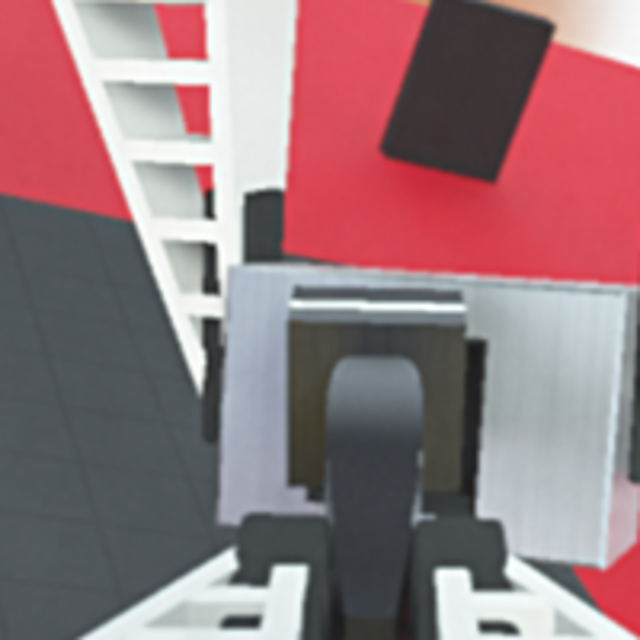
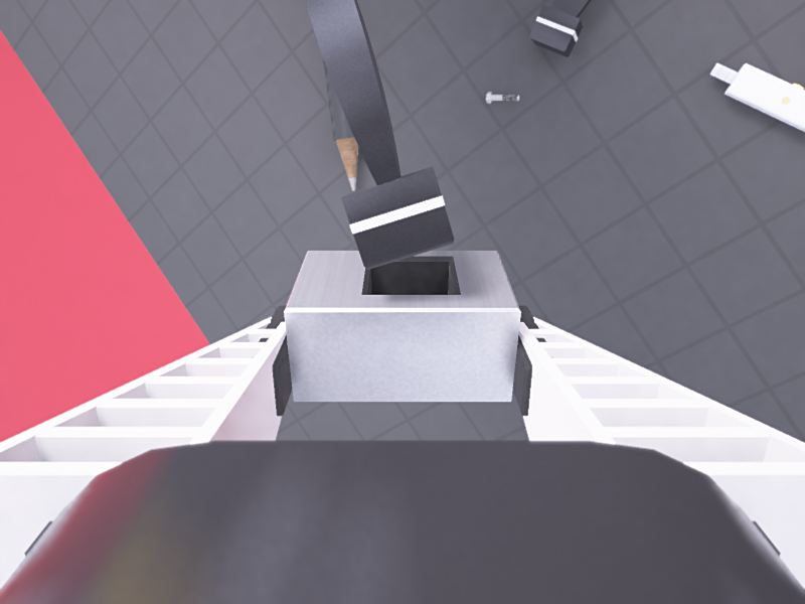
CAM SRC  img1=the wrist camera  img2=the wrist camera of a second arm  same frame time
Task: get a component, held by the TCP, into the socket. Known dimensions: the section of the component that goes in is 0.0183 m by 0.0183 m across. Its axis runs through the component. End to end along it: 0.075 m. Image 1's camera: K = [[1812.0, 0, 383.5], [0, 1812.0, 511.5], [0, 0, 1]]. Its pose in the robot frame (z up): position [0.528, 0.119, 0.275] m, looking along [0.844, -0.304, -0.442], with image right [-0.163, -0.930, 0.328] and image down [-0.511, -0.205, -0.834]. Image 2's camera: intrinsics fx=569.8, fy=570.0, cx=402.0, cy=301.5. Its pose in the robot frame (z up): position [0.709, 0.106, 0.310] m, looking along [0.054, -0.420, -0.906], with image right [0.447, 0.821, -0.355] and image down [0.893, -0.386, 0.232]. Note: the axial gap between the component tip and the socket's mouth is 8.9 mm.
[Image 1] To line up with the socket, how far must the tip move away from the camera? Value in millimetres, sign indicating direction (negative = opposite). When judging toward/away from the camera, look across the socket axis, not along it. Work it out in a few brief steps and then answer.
Image 1: tip at [375, 365], socket at [394, 422]
Image 2: tip at [411, 249], socket at [410, 274]
Let g be the gap along the axis, d the offset away from image 1's camera, and s the offset downward in image 1
s ≈ -6.8 mm
In image 1 it looks 0.3 mm out along the axis: 0.3 g + 0.95 d + 0.05 s = 0.3
In image 2 it looks 5.1 mm out along the axis: 0.91 g + 0.13 d + 0.4 s = 5.1
Solving: g = 8.9 mm, d = -2.1 mm
So: 2.1
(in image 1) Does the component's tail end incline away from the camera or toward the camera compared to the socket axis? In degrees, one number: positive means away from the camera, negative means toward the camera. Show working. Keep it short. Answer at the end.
Tip at [375, 365]
50 mm back along its center line: [371, 539]
If it were straight, that would be at [199, 396]
The difference has a component of 119.5 px toward the camera
At about 10.91 px/mm, that's 119.5 / 10.91 = 11.0 mm
Its tail end leans asin(11.0 / 50) = 13° that way, so its tip points away from the camera
So: -13
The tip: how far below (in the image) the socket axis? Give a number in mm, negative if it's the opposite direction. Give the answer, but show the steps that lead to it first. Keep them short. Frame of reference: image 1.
Tip at [375, 365], socket at [394, 422]
Gap along the axis ≈ 8.9 mm
Pushed straight in, it lands at [399, 361]
Its miss has a component of 58.7 px up in the image
Scale that way ≈ 8.61 px/mm
Offset = 58.7 / 8.61 = 6.8 mm
So: -6.8
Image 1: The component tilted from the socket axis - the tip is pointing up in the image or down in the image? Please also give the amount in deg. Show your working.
Tip at [375, 365]
50 mm back along its center line: [371, 539]
If it were straight, that would be at [199, 396]
The difference has a component of 178.2 px down in the image
At about 11.69 px/mm, that's 178.2 / 11.69 = 15.2 mm
Its tail end leans asin(15.2 / 50) = 18° that way, so its tip points up in the image
So: 18° up
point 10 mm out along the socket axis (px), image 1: [368, 429]
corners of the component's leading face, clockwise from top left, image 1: [298, 287], [457, 291], [451, 440], [297, 437]
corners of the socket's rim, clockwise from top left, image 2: [370, 257], [449, 257], [455, 292], [366, 292]
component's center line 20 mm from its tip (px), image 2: [381, 155]
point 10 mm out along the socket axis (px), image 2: [410, 232]
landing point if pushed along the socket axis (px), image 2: [410, 288]
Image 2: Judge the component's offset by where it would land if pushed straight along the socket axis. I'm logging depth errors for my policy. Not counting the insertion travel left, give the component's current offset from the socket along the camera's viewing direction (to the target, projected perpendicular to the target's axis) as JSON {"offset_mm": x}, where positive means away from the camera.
{"offset_mm": -7.1}
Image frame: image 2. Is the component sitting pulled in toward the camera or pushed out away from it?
Pulled in toward the camera, 7.1 mm.
